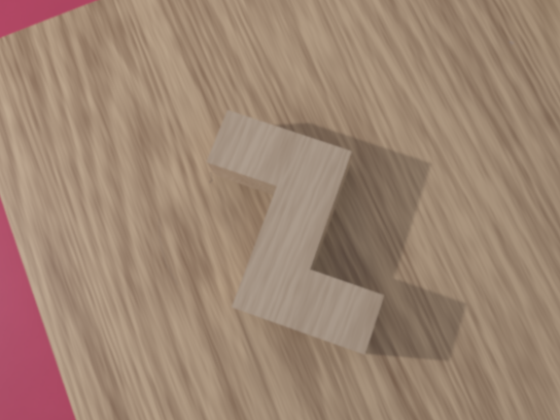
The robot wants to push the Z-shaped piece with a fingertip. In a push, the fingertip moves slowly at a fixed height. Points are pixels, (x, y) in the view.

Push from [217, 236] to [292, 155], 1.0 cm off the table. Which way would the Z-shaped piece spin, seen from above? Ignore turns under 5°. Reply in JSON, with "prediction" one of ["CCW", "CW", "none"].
{"prediction": "CW"}
